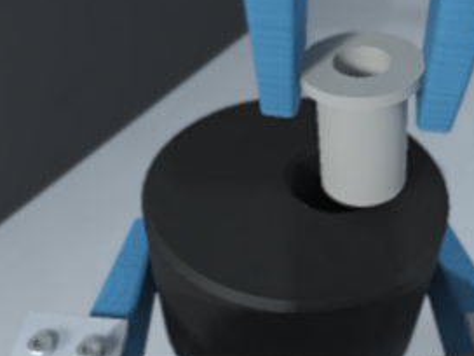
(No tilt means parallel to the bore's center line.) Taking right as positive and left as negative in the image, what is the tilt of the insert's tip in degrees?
6°
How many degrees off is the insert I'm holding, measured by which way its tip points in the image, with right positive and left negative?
6°
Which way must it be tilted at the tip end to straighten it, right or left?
left
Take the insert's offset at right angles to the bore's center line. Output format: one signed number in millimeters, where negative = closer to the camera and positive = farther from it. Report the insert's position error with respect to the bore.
-2.1
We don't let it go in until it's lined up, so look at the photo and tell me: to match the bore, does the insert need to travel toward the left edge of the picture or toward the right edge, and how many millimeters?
Toward the left edge, 4.9 mm
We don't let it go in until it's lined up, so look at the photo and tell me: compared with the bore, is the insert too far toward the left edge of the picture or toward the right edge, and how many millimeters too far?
Toward the right edge, 4.9 mm
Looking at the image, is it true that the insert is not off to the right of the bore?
No
